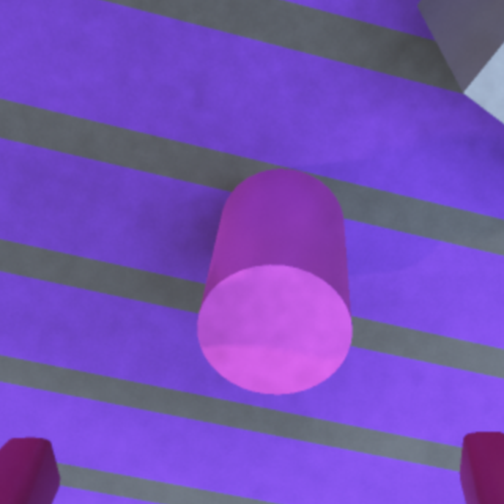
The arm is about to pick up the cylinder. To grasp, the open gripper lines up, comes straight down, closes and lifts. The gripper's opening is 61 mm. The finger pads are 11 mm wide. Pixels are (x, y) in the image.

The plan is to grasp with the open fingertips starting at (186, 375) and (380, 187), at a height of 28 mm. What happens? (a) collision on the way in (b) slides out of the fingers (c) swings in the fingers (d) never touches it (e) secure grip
e
